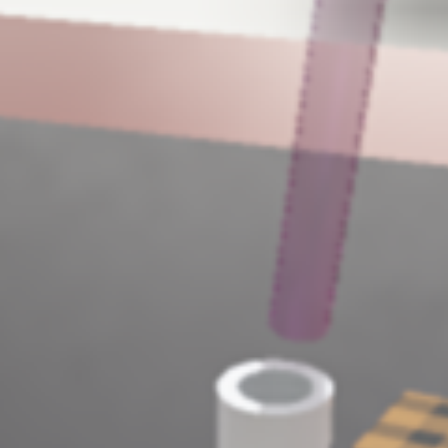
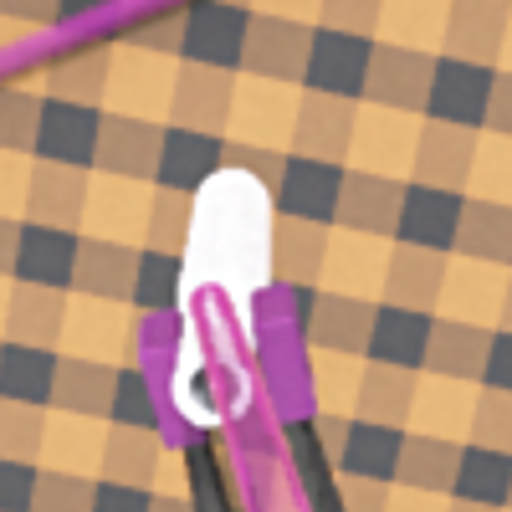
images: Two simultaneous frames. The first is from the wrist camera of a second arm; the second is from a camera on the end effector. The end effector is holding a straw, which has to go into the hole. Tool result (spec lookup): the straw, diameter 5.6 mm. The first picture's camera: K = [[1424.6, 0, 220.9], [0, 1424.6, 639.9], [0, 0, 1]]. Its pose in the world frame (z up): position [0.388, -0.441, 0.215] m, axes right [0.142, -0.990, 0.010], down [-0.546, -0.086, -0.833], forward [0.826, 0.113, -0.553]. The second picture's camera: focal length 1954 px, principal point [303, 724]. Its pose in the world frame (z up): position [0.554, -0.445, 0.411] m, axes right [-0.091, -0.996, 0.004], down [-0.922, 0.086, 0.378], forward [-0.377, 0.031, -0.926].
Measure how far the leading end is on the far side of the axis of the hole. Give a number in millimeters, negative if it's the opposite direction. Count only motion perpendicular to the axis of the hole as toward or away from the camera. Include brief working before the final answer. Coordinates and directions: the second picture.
The second picture: leading end at [210, 303], hole at [213, 388]
The first picture: leading end at [298, 327], hole at [275, 386]
Let g be the gap along the axis, d the offset away from the second picture's camera, and s the offset to the right in the second picture
s ≈ -1.6 mm
In the second picture it looks -10.3 mm out along the axis: 0.28 g + 0.96 d + 0.01 s = -10.3
In the first picture it looks 5.4 mm out along the axis: 0.89 g - 0.43 d - 0.15 s = 5.4
Solving: g = 0.5 mm, d = -10.9 mm
Answer: -10.9
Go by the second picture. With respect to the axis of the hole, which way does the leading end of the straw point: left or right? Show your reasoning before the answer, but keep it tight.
Leading end at [210, 303]
50 mm back along its center line: [250, 426]
If it were straight, that would be at [194, 424]
The difference has a component of 55.7 px right
At about 9.9 px/mm, that's 55.7 / 9.9 = 5.6 mm
Its back end leans asin(5.6 / 50) = 6° that way, so its leading end points left
Answer: Left
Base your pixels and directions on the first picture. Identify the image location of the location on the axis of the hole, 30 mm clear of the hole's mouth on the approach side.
[285, 13]
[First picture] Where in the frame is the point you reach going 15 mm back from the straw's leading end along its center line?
[323, 166]
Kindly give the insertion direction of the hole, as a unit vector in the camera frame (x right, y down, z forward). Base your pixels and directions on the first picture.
[0.00, 0.79, 0.61]
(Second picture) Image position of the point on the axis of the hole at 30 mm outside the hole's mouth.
[205, 464]
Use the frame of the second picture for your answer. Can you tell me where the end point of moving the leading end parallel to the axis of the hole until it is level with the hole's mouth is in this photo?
[210, 302]
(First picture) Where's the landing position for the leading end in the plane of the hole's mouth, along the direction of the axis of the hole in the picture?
[298, 332]
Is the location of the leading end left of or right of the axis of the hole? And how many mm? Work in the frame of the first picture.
1.9 mm right
